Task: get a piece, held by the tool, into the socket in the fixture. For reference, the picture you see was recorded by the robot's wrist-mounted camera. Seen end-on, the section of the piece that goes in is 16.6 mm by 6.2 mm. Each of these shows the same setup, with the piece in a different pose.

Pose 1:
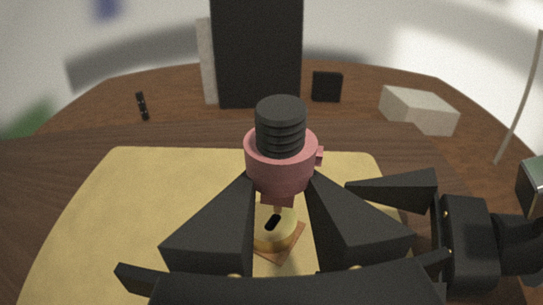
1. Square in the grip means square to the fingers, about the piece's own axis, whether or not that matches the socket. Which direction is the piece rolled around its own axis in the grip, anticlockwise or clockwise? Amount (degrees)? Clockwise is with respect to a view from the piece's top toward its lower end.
12.7 deg clockwise

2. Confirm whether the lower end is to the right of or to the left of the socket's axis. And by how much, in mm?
4.4 mm right

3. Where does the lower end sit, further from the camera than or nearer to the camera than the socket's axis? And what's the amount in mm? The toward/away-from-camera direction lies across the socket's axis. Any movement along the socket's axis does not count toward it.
2.5 mm nearer

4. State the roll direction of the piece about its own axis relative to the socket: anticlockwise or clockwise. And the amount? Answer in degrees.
18.9 deg anticlockwise

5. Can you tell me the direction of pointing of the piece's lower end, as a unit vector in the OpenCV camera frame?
[0.01, 0.80, 0.60]

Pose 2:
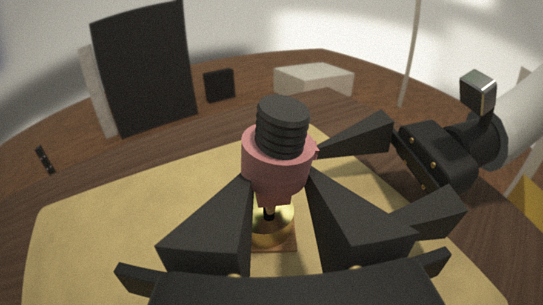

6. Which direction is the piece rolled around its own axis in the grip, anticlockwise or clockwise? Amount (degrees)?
10.5 deg anticlockwise

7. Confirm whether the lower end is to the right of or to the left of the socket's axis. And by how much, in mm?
0.1 mm left

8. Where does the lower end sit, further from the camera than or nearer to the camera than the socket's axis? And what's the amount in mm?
0.2 mm further

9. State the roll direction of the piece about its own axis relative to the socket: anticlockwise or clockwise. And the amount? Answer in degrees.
10.5 deg anticlockwise

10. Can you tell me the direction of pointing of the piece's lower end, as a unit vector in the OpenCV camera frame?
[-0.11, 0.79, 0.60]

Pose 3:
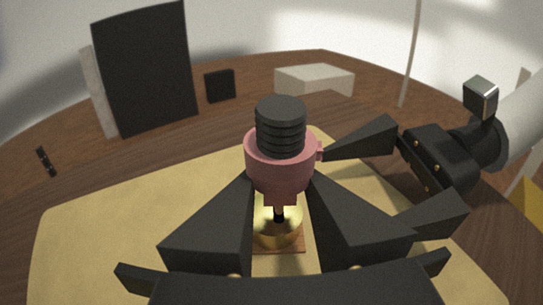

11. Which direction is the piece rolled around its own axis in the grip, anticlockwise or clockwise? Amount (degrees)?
0.0 deg

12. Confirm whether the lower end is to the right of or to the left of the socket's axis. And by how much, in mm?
0.0 mm

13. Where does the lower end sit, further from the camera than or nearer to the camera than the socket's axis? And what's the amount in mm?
0.0 mm

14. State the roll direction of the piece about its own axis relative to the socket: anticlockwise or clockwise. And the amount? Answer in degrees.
0.0 deg

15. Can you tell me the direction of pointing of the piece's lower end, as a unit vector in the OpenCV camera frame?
[0.01, 0.80, 0.60]

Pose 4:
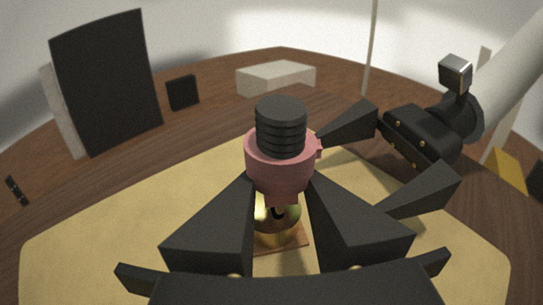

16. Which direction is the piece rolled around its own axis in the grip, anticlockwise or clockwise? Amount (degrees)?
5.3 deg anticlockwise

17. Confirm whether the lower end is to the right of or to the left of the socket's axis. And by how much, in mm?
1.6 mm right

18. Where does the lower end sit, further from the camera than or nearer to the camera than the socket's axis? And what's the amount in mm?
1.7 mm further

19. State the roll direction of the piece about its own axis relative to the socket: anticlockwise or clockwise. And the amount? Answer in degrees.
5.8 deg clockwise

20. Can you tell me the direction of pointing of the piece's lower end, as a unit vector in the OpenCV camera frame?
[0.01, 0.80, 0.60]

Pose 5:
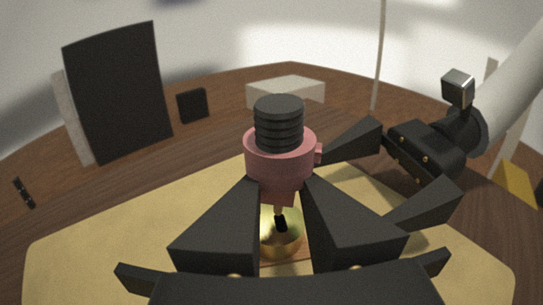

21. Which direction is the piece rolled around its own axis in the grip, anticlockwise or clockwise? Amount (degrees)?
13.5 deg clockwise

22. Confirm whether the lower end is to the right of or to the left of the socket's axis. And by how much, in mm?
1.1 mm left

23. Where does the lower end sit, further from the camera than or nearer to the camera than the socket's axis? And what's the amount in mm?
3.9 mm further

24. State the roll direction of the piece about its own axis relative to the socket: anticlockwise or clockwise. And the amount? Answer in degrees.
22.1 deg clockwise

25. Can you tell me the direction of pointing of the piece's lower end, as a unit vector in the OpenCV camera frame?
[0.02, 0.84, 0.55]

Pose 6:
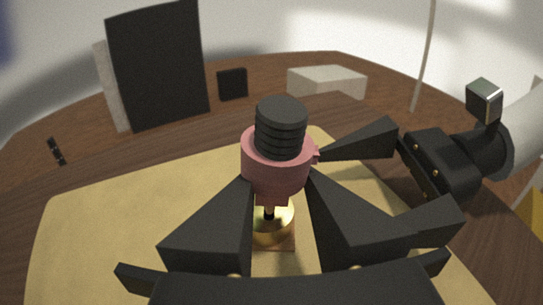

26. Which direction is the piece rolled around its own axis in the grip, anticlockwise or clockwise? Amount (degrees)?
0.0 deg

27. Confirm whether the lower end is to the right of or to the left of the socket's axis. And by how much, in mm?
0.1 mm left

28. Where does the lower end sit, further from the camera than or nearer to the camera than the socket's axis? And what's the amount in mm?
2.2 mm nearer

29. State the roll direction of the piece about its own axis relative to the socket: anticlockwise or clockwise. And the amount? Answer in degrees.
3.9 deg anticlockwise

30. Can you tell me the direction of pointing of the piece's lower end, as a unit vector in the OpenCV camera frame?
[-0.09, 0.78, 0.62]

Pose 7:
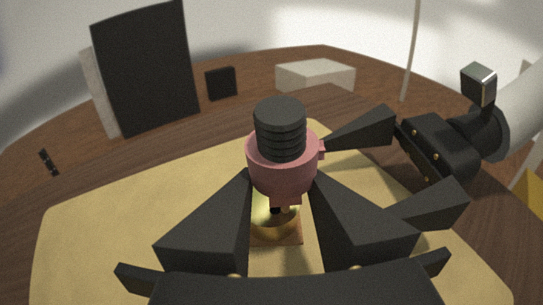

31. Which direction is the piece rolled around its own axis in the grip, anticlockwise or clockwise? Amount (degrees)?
1.0 deg anticlockwise

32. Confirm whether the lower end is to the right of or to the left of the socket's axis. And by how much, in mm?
7.4 mm right

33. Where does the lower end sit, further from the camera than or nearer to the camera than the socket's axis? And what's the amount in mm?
3.0 mm nearer

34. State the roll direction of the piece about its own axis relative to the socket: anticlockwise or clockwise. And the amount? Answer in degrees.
0.9 deg anticlockwise

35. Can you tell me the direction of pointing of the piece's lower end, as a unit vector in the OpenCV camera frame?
[0.08, 0.77, 0.64]

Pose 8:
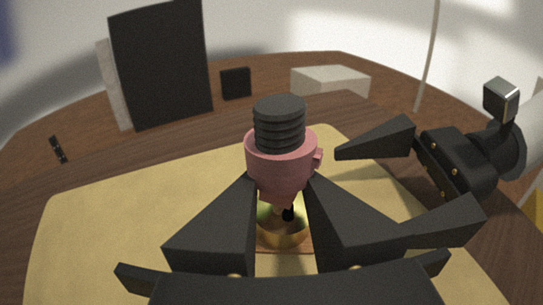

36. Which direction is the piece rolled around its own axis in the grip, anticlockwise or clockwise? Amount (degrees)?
26.0 deg clockwise

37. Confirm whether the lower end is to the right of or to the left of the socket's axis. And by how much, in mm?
5.3 mm left

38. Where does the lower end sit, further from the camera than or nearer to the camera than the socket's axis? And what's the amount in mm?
1.9 mm further

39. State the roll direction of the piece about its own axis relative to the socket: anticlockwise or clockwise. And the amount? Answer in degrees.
21.5 deg clockwise

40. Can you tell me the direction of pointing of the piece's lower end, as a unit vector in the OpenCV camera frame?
[0.03, 0.83, 0.56]
